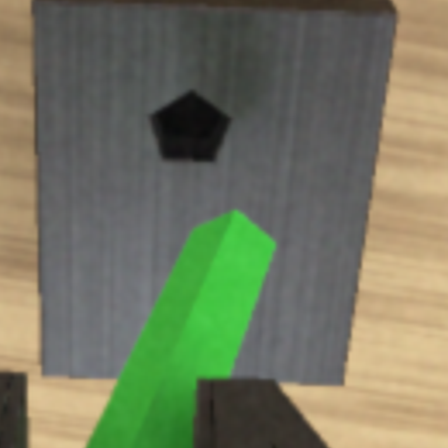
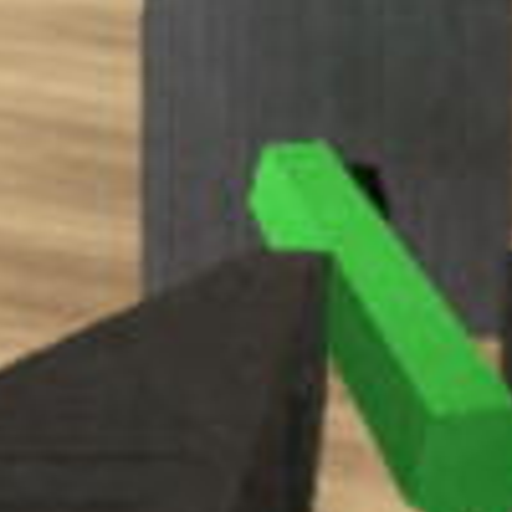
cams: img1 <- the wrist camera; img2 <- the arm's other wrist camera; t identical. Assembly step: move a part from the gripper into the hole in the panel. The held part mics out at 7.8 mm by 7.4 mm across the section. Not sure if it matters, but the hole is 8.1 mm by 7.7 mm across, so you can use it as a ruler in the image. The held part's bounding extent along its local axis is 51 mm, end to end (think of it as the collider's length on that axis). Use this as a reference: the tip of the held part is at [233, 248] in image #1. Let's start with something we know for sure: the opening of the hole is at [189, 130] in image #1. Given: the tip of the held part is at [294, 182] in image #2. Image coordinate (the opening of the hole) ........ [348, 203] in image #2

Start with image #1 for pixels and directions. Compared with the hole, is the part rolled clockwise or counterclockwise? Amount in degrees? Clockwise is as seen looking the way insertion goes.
0.0 degrees

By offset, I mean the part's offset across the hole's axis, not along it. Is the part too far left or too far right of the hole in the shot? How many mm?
Right, 3 mm

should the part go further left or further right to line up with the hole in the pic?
further left

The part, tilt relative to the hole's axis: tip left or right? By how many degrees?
15.0 degrees right

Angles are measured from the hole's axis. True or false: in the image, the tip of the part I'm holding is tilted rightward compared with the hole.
True

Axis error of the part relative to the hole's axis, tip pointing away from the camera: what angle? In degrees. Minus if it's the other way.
1.3

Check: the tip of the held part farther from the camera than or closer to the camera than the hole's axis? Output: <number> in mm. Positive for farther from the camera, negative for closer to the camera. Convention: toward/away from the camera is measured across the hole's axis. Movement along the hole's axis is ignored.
6

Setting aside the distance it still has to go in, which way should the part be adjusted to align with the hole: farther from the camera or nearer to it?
Nearer
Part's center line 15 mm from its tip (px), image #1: [193, 342]
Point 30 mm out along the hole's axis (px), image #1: [196, 303]
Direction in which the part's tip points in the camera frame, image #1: [0.26, -0.47, 0.84]
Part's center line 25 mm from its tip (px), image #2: [363, 292]
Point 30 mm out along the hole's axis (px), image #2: [332, 339]
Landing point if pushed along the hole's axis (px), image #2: [304, 139]
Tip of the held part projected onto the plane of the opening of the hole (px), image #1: [226, 184]

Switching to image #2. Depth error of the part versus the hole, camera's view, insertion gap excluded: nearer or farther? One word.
nearer

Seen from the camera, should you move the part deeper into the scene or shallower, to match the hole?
Deeper

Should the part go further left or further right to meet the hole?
right
